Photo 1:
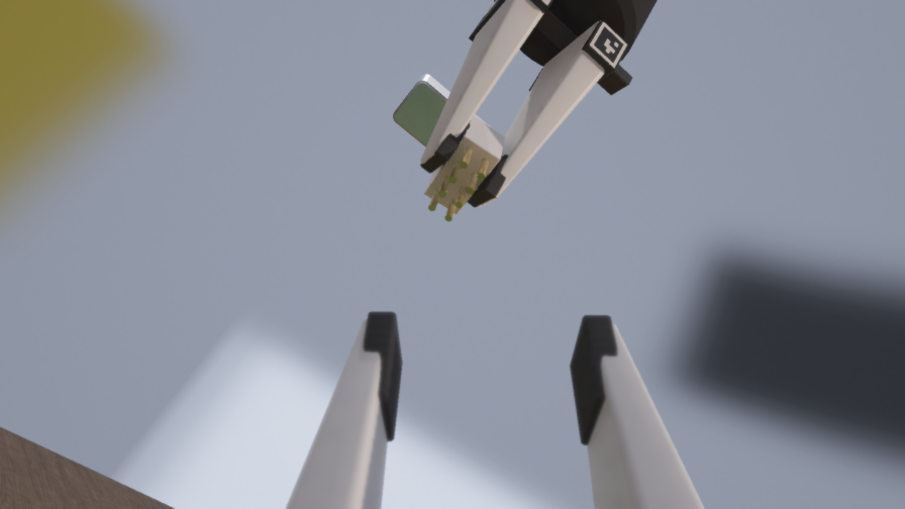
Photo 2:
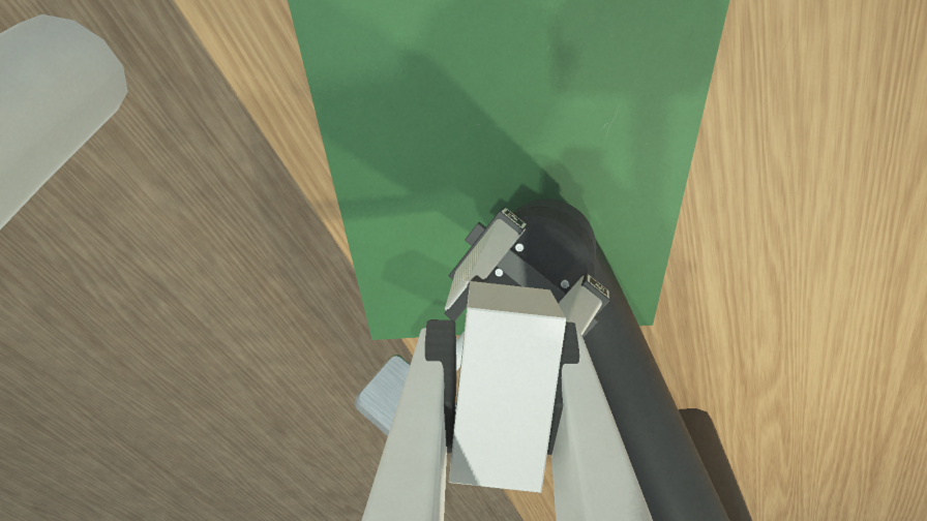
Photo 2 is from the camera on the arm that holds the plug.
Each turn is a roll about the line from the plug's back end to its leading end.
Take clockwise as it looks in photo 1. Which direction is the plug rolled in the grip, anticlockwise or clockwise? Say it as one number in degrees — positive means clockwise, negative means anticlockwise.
-5
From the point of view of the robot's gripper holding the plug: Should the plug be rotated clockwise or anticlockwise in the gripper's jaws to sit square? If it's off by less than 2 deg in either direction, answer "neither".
Anticlockwise
